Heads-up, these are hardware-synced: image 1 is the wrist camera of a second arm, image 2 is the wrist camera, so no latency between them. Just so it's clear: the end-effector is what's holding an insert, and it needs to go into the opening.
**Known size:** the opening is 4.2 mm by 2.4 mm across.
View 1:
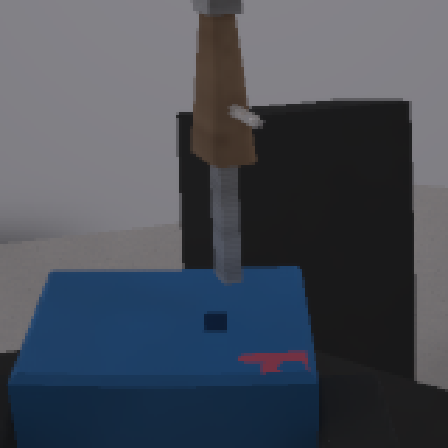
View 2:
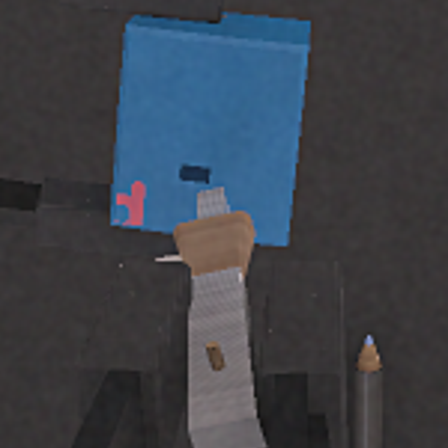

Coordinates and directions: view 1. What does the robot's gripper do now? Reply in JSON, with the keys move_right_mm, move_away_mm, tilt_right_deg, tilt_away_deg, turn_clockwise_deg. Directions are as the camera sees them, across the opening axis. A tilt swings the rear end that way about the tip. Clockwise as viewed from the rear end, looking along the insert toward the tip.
{"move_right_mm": -1.6, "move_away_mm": -2.9, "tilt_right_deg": 0, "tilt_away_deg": -7, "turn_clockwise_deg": 19}

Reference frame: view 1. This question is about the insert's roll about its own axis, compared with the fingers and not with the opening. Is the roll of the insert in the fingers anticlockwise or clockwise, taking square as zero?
Anticlockwise
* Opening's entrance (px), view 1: [215, 322]
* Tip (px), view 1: [228, 278]
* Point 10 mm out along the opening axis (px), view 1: [211, 239]
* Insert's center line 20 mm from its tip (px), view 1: [220, 98]
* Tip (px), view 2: [212, 195]
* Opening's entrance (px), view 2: [194, 173]
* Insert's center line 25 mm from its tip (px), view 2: [216, 270]
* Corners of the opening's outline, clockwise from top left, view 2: [180, 164], [210, 167], [208, 183], [178, 179]
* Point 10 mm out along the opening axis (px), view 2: [185, 198]
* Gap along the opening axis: 3.8 mm
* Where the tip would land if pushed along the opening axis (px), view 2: [214, 186]
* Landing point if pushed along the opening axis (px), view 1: [229, 308]

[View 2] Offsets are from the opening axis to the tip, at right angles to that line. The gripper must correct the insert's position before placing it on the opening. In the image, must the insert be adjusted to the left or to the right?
To the left

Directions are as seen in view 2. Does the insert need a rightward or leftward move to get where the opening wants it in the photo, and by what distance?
Leftward, 3.2 mm
